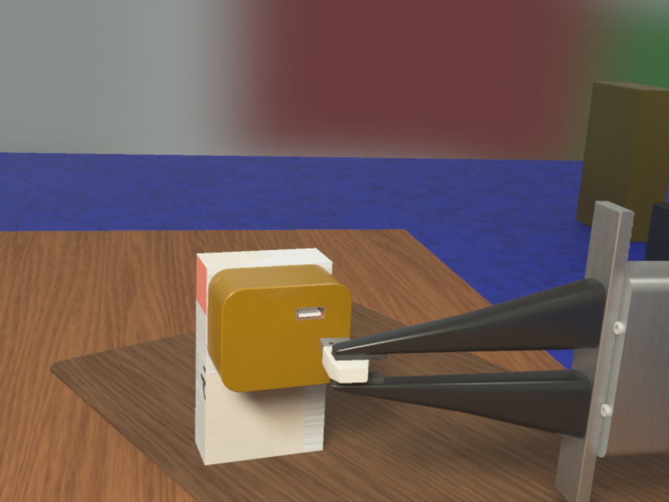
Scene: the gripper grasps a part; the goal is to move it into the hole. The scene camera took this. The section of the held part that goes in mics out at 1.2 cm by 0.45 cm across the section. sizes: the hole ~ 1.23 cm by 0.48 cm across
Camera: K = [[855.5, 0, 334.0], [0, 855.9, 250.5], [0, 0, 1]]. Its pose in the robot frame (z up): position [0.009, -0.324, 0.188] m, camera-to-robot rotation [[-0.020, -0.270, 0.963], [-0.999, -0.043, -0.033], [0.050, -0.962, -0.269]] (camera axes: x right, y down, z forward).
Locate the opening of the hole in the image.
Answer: (310, 313)
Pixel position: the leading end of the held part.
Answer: (334, 343)
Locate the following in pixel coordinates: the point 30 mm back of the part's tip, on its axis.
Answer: (352, 373)
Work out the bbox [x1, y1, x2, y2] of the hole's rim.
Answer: [296, 307, 324, 319]
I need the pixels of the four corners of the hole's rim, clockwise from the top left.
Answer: (297, 309), (324, 307), (324, 317), (296, 319)
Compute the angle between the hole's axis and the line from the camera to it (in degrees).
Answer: 27°
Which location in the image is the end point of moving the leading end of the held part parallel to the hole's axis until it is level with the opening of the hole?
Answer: (310, 317)
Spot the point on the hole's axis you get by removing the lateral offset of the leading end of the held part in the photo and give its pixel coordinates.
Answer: (334, 338)
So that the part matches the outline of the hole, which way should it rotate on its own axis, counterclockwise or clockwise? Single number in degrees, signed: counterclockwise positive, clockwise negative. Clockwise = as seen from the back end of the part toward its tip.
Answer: 1
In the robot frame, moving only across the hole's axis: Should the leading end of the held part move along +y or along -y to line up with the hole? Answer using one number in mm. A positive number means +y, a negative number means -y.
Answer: 0.1
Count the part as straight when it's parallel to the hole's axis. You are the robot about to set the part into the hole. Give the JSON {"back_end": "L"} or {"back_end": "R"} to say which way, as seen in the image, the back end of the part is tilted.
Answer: {"back_end": "L"}
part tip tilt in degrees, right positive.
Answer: 7
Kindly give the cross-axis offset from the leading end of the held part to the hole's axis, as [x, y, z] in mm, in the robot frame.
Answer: [0.0, 0.1, 1.8]
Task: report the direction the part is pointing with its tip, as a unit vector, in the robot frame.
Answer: [0.98, 0.20, -0.01]
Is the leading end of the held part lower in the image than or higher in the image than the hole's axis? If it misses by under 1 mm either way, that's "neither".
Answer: lower
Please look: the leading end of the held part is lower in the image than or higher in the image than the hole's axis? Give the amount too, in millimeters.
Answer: lower, 1.8 mm
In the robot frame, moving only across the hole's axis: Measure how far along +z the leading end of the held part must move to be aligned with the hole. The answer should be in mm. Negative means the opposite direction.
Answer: 1.8
